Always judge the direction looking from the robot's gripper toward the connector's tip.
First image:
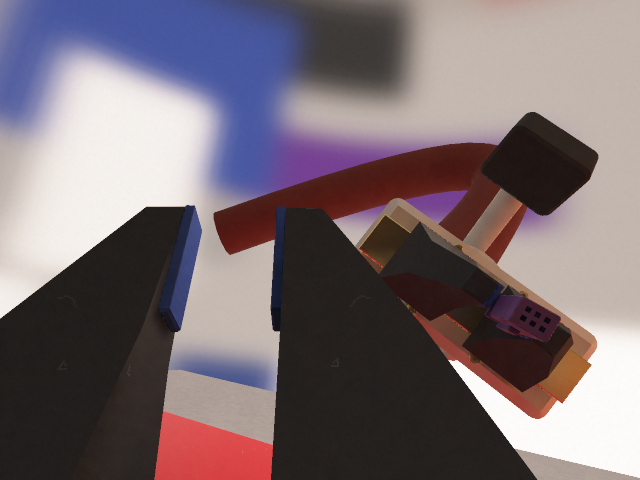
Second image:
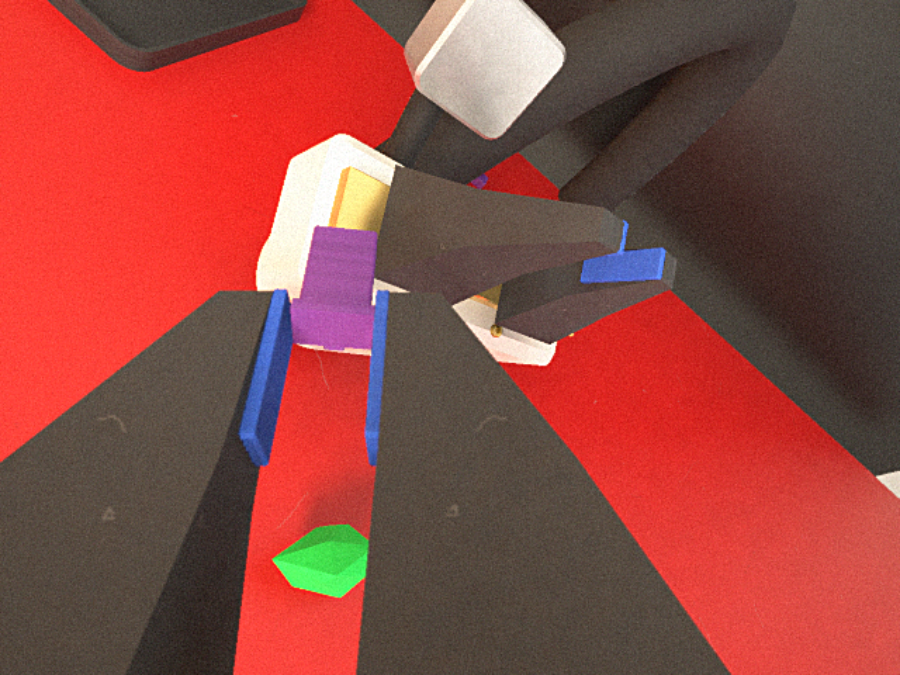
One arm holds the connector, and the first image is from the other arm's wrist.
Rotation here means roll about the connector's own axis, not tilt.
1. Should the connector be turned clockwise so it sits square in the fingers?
no
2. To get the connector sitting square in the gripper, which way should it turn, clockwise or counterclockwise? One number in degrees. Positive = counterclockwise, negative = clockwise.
6.8
